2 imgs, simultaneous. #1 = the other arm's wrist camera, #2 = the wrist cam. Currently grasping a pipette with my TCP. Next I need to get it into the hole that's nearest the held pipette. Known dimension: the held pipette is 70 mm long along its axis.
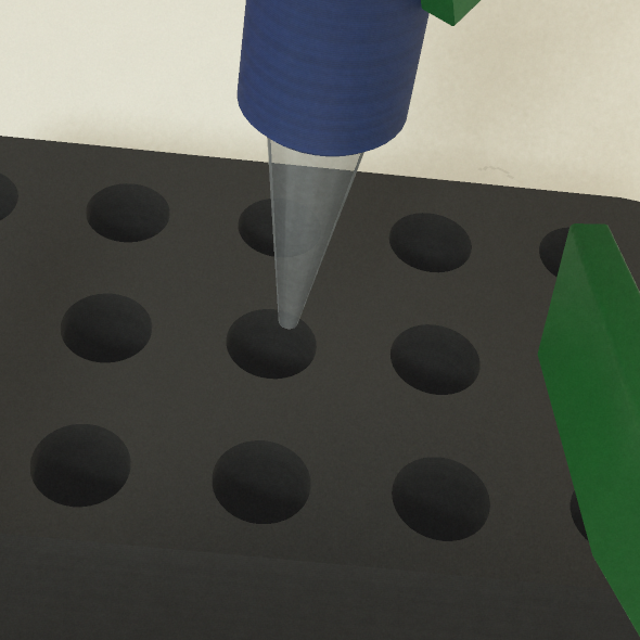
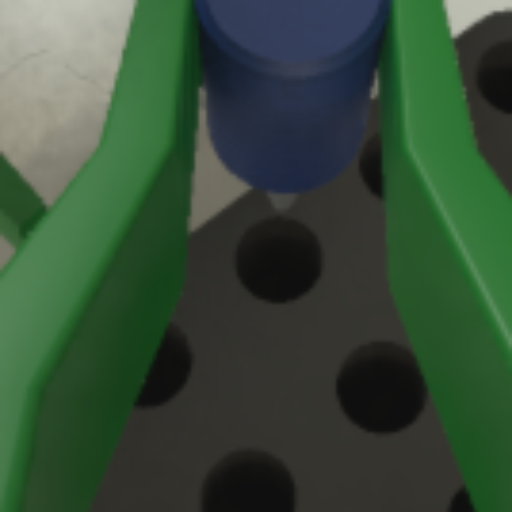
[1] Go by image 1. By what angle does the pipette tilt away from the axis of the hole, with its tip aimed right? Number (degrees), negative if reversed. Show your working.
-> Tip at (288, 321)
30 mm back along its center line: (318, 128)
If it were straight, that would be at (314, 134)
The difference has a component of 2.6 px right
At about 9.52 px/mm, that's 2.6 / 9.52 = 0.3 mm
Its tail end leans asin(0.3 / 30) = 1° that way, so its tip points left
=> -1

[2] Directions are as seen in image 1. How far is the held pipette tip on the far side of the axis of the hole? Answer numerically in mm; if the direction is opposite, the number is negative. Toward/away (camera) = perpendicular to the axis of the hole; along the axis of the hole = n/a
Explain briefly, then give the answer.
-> Image 1: tip at (288, 321), hole at (261, 481)
Image 2: tip at (281, 202), hole at (279, 259)
Let g be the gap along the axis, d the offset away from image 1's camera, and s the offset to the right in image 1
s ≈ 0.6 mm
In image 1 it looks 19.4 mm out along the axis: 0.56 g + 0.83 d = 19.4
In image 2 it looks 7.5 mm out along the axis: 0.28 g - 0.79 d - 0.54 s = 7.5
Solving: g = 32.3 mm, d = 1.6 mm
=> 1.6

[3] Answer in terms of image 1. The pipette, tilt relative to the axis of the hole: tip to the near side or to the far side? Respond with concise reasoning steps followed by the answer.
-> Tip at (288, 321)
30 mm back along its center line: (318, 128)
If it were straight, that would be at (314, 134)
The difference has a component of 7.1 px to the far side
At about 6.19 px/mm, that's 7.1 / 6.19 = 1.1 mm
Its tail end leans asin(1.1 / 30) = 2° that way, so its tip points to the near side
=> near side

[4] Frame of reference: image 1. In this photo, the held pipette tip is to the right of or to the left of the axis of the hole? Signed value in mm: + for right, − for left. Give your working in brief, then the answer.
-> Tip at (288, 321), hole at (261, 481)
Gap along the axis ≈ 32.3 mm
Pushed straight in, it lands at (266, 473)
Its miss has a component of 4.0 px right
Scale that way ≈ 7.18 px/mm
Offset = 4.0 / 7.18 = 0.6 mm
=> 0.6

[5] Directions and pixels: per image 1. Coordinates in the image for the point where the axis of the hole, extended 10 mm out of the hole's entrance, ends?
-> (267, 438)

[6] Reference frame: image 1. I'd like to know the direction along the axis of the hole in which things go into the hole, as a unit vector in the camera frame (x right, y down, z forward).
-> [-0.08, 0.68, 0.73]

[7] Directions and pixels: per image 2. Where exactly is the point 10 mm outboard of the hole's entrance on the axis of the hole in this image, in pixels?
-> (279, 240)

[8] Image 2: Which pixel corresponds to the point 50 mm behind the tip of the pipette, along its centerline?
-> (289, 63)

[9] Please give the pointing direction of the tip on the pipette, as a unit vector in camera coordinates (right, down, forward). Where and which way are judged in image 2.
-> [-0.07, 0.42, 0.90]

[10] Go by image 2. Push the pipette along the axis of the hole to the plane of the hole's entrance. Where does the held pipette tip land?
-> (281, 268)
